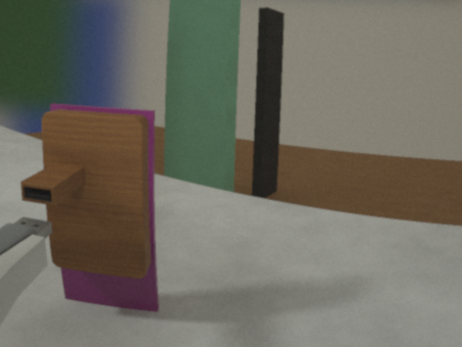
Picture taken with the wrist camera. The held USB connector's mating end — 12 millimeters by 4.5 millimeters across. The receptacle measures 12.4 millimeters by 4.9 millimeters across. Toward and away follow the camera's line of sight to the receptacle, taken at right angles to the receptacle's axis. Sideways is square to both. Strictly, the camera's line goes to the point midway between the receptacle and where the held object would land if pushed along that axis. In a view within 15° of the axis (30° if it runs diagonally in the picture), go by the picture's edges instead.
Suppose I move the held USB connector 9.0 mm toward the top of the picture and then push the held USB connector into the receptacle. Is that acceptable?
Yes. It's already straight, so go ahead.
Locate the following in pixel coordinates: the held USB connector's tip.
x=37, y=224
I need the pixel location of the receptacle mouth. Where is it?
x=37, y=194
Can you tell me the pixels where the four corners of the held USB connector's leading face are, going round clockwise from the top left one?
x=22, y=216, x=51, y=221, x=52, y=233, x=23, y=227
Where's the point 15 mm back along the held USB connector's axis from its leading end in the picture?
x=18, y=240
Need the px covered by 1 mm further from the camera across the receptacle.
2.0
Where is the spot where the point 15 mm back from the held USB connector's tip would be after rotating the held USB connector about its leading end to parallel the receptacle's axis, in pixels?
x=18, y=240
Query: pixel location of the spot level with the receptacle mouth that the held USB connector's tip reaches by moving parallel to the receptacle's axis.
x=50, y=213
